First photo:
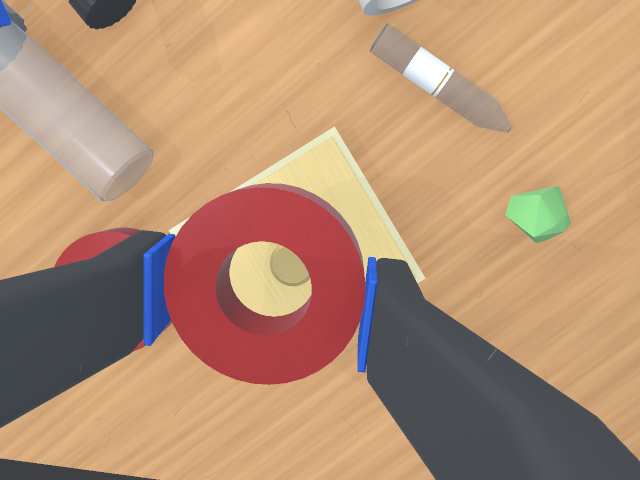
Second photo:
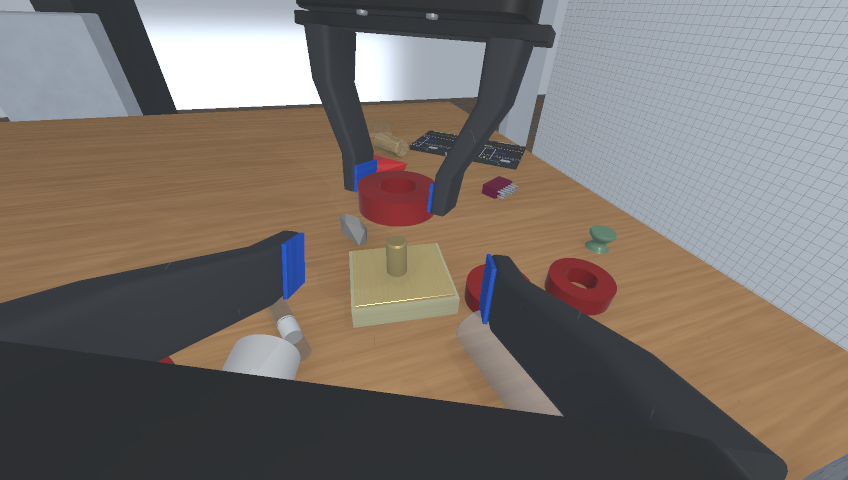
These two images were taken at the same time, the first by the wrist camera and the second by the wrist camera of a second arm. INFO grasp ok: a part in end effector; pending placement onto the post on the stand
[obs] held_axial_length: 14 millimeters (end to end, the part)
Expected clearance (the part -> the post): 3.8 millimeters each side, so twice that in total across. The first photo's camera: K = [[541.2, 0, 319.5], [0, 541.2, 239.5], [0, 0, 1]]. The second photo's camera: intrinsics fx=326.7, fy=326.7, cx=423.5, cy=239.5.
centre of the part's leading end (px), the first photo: [272, 274]
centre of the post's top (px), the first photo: [292, 264]
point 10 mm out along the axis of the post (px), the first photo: [288, 270]
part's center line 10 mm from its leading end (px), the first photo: [266, 284]
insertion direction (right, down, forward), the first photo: [0.06, -0.13, 0.99]
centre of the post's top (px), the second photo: [396, 240]
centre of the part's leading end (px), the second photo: [397, 207]
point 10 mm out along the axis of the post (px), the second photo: [396, 227]
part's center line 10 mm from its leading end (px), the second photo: [398, 191]
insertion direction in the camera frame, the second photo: [-0.04, 0.81, 0.59]
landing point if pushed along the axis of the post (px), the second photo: [398, 243]
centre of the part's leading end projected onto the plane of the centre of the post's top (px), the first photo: [285, 257]
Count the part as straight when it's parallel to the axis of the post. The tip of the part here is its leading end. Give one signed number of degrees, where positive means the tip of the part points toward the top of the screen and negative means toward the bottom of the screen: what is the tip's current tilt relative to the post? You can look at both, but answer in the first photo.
3
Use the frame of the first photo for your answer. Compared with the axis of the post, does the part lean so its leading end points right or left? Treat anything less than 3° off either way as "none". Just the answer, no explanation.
none
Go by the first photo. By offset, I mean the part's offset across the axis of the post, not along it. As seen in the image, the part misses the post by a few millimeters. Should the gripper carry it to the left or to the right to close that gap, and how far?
To the right, 2 mm
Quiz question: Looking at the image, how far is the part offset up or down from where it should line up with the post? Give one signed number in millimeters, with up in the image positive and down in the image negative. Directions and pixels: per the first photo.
+2 mm
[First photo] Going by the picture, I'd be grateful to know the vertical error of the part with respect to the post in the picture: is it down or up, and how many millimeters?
Up, 2 mm
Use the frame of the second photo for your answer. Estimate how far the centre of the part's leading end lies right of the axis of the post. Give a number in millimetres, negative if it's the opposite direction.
1
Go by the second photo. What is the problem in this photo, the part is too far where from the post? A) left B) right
B
